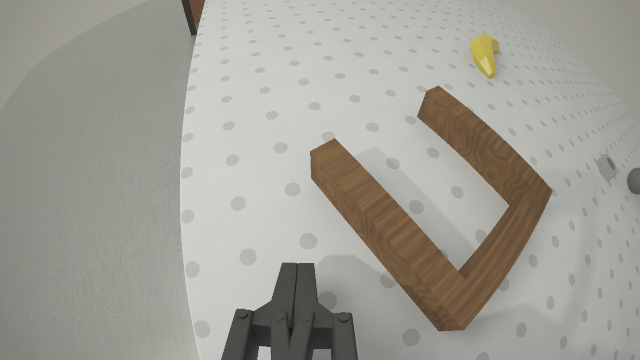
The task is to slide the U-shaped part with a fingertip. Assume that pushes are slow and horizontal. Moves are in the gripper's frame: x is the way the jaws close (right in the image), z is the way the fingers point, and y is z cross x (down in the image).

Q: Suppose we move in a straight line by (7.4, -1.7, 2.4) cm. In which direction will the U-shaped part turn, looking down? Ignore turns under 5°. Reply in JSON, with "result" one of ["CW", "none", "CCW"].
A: {"result": "none"}
